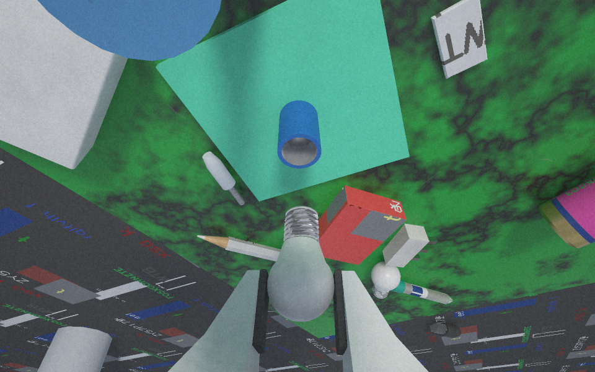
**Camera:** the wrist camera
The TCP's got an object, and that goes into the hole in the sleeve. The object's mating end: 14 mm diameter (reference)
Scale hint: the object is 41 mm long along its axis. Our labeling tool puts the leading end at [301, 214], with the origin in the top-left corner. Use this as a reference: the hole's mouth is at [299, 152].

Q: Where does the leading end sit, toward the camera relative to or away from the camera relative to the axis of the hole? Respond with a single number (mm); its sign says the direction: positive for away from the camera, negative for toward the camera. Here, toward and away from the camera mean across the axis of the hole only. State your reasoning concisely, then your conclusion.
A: Leading end at [301, 214], hole at [299, 152]
Gap along the axis ≈ 21.4 mm
Pushed straight in, it lands at [300, 178]
Its miss has a component of 26.5 px away from the camera
Scale that way ≈ 1.69 px/mm
Offset = 26.5 / 1.69 = 15.7 mm
Answer: +15.7
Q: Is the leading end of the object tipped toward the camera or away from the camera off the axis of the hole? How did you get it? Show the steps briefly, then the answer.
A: Leading end at [301, 214]
30 mm back along its center line: [300, 287]
If it were straight, that would be at [303, 283]
The difference has a component of 4.1 px away from the camera
At about 1.34 px/mm, that's 4.1 / 1.34 = 3.1 mm
Its rear end leans asin(3.1 / 30) = 6° that way, so its leading end points toward the camera
Answer: Toward
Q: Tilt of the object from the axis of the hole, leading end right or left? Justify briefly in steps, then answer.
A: Leading end at [301, 214]
30 mm back along its center line: [300, 287]
If it were straight, that would be at [303, 283]
The difference has a component of 2.6 px left
At about 2.92 px/mm, that's 2.6 / 2.92 = 0.9 mm
Its rear end leans asin(0.9 / 30) = 2° that way, so its leading end points right
Answer: Right
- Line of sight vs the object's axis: 57°
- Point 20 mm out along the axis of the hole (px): [300, 185]
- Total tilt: 6°
